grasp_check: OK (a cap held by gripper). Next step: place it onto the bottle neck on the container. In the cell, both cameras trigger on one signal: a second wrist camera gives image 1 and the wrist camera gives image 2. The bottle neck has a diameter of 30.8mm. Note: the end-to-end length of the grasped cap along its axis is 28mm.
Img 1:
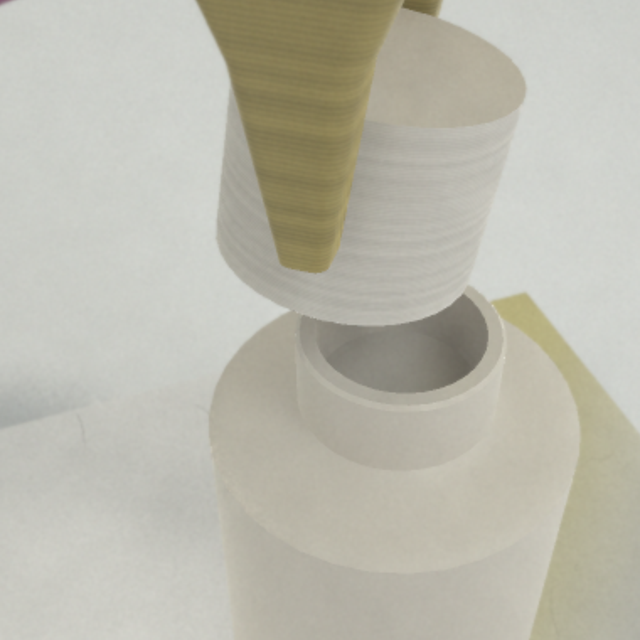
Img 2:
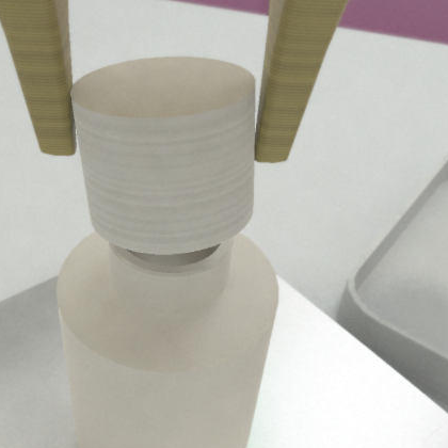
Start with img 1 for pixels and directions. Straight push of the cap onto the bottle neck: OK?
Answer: Not yet. Swing the cap's upper end 8.4 degrees left and 3.5 degrees to the near side, pivoting on its bottom. Shift the cap 8 mm right and 2 mm to the near side. Then guide it straight on.
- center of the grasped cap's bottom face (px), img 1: [346, 243]
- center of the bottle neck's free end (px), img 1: [401, 328]
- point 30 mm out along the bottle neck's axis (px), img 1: [414, 153]
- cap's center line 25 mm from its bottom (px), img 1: [379, 76]
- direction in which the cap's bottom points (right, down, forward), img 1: [-0.20, 0.80, 0.57]
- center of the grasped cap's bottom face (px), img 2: [172, 208]
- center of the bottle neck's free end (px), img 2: [171, 230]
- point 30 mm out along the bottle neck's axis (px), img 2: [175, 121]
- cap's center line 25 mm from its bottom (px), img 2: [164, 97]
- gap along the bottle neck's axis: 14 mm
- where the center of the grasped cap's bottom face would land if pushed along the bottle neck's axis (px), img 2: [170, 254]
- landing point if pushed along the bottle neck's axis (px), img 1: [345, 316]
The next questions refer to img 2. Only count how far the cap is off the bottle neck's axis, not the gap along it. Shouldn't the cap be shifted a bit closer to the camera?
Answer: No
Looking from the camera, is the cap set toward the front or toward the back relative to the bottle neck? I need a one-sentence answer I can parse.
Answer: It is set toward the front.
